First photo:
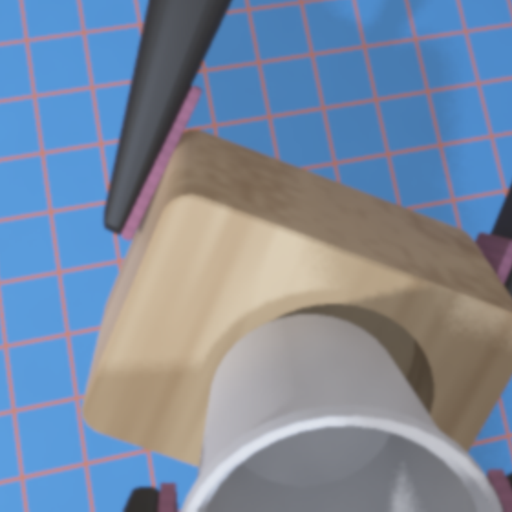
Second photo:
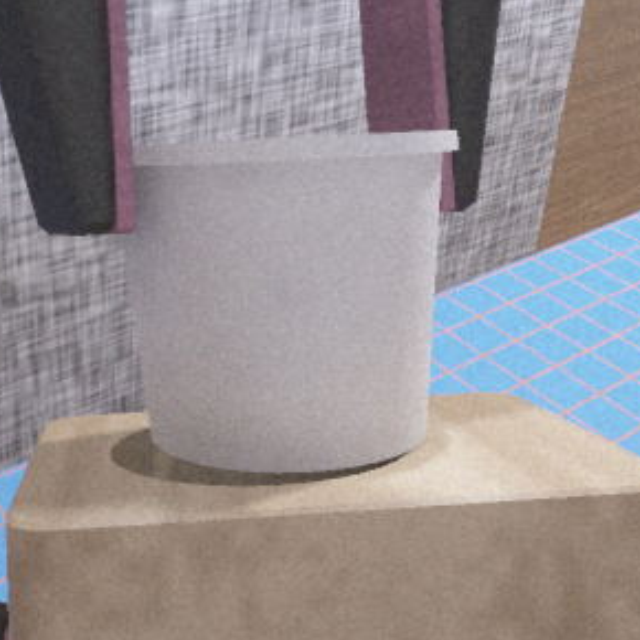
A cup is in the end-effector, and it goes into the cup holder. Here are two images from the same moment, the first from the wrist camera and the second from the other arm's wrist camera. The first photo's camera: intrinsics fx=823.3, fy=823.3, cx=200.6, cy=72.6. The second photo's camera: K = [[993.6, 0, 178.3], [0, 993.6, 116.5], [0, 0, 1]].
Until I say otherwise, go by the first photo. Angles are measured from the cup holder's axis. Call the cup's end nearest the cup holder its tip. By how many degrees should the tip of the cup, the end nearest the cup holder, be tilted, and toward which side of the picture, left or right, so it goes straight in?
2° to the right
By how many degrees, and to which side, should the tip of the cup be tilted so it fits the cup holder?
2° to the right
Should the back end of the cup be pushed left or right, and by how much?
Left, 2°
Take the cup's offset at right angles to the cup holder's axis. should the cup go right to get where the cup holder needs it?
yes
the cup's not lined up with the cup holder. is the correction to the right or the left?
to the right
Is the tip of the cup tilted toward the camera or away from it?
away
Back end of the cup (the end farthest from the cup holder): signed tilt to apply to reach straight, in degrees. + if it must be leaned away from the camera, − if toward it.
3°
